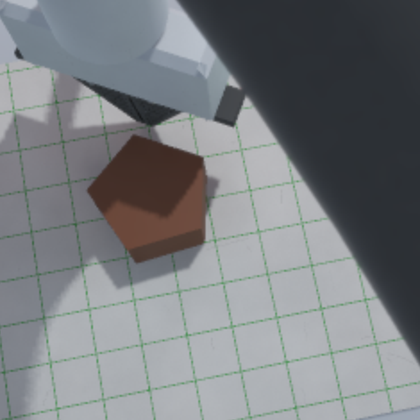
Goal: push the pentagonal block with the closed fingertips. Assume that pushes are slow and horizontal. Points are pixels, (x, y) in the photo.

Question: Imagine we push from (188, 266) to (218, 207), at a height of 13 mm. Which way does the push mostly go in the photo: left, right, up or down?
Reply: up

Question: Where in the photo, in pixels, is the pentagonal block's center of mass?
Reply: (154, 200)

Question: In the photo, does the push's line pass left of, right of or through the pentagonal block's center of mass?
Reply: Right of it

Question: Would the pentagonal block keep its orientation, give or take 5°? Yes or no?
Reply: No
